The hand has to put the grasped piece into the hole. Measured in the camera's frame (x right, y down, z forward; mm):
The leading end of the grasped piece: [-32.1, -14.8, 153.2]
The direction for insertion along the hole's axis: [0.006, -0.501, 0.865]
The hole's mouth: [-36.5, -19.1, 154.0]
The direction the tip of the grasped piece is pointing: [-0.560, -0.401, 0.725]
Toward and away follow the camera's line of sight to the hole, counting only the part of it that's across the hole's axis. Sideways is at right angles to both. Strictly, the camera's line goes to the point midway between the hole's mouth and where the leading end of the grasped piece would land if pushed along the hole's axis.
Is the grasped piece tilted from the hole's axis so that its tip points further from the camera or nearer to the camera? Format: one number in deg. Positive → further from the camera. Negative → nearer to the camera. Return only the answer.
19

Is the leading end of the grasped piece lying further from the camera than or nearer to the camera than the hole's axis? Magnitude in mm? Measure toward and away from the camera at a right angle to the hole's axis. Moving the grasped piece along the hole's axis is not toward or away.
0.7 mm further

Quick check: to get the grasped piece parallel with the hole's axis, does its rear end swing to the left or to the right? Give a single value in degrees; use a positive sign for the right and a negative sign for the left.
-29

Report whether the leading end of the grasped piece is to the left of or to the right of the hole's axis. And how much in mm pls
5.5 mm right
